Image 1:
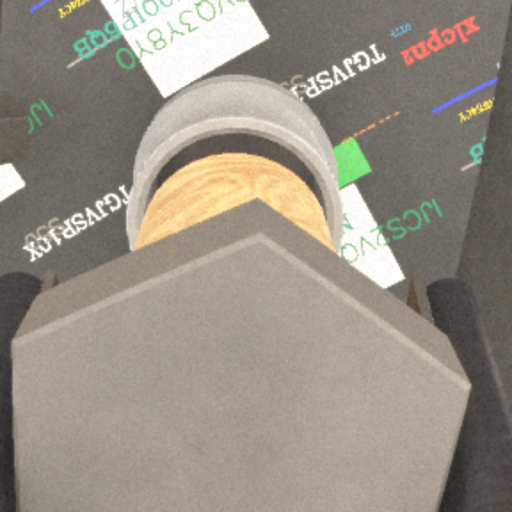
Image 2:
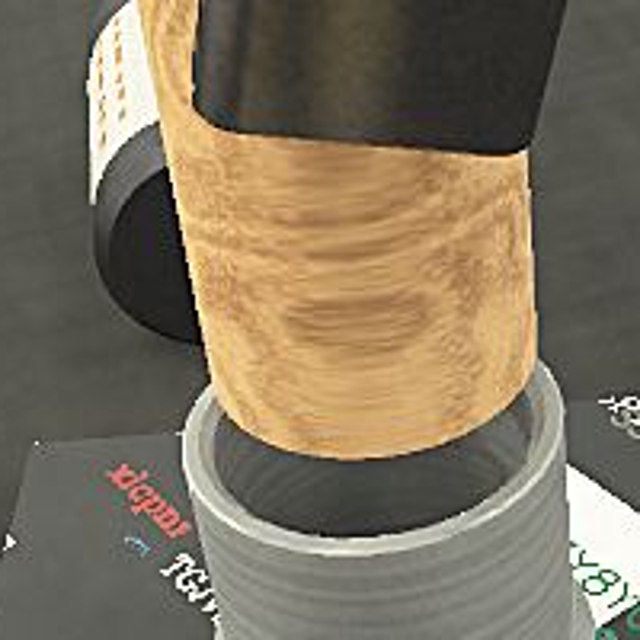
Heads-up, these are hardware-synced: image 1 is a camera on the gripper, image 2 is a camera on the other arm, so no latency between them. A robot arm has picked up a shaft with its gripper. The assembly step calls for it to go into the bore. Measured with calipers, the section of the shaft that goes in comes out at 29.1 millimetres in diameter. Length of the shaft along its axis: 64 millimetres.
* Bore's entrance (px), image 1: x=235, y=224
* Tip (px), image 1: x=234, y=245
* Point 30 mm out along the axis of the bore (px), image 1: x=234, y=290
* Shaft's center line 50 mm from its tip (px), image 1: x=232, y=400
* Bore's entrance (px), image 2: x=369, y=419
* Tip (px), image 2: x=372, y=353
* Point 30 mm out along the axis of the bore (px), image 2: x=329, y=133
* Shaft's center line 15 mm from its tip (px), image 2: x=354, y=210
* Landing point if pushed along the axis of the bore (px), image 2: x=381, y=418
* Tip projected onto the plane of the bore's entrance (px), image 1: x=234, y=231

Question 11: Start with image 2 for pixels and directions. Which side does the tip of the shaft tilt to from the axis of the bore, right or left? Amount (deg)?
0°

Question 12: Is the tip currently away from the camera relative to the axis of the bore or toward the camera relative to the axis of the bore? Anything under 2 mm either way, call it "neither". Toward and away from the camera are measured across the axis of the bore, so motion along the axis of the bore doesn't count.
neither
